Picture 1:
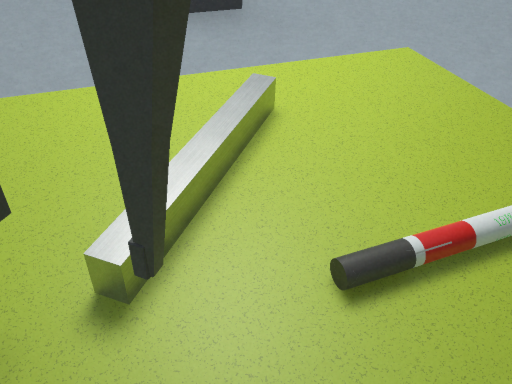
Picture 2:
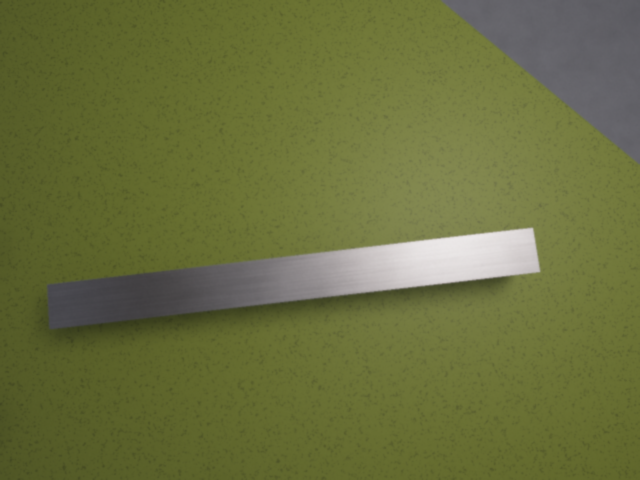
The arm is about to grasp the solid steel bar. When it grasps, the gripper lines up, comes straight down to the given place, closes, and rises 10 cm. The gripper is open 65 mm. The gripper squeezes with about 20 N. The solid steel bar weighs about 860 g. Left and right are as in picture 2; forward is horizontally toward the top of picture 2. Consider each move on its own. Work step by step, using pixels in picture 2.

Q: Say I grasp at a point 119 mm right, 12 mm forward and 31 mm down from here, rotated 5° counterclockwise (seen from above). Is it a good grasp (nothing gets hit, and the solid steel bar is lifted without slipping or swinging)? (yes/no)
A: Open fingertips: [281, 211] and [305, 352]
Their height above the table: 18 mm
Way in: clear.
The fingers overlap it by 9 mm from their tips.
Width at the pads: 19 mm
Once gripped, the pads press on it head-on.
Weight: about 860 g
Center of mass: [295, 278], 1 mm horizontally from the middle of where it's gripped
The pads can hold that.
Answer: yes

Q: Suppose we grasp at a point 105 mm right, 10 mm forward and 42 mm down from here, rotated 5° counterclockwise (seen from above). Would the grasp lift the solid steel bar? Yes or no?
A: Open fingertips: [256, 218] and [277, 352]
Their height above the table: 7 mm
Way in: clear.
The fingers overlap it by 20 mm from their tips.
Width at the pads: 19 mm
Once gripped, the pads press on it head-on.
Weight: about 860 g
Center of mass: [295, 278], 14 mm horizontally from the middle of where it's gripped
The pads can hold that.
Answer: Yes
